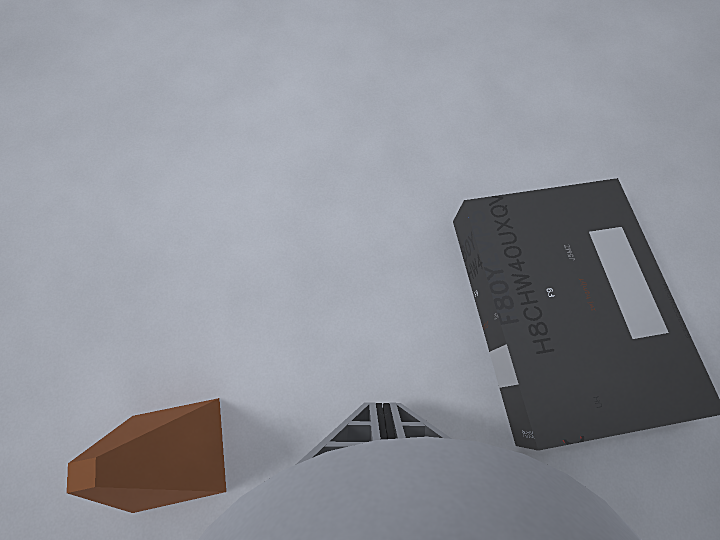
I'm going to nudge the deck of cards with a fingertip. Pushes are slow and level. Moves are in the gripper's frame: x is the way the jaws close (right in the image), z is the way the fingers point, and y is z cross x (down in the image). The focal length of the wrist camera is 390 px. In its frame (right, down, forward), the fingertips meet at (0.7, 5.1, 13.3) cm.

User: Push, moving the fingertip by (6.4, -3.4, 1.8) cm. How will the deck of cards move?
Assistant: It slides along with almost no turn.

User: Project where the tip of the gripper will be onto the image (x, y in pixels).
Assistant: (551, 312)

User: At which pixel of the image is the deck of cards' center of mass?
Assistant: (569, 303)

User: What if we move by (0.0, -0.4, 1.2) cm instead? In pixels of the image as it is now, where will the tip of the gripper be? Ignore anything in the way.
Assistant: (380, 393)
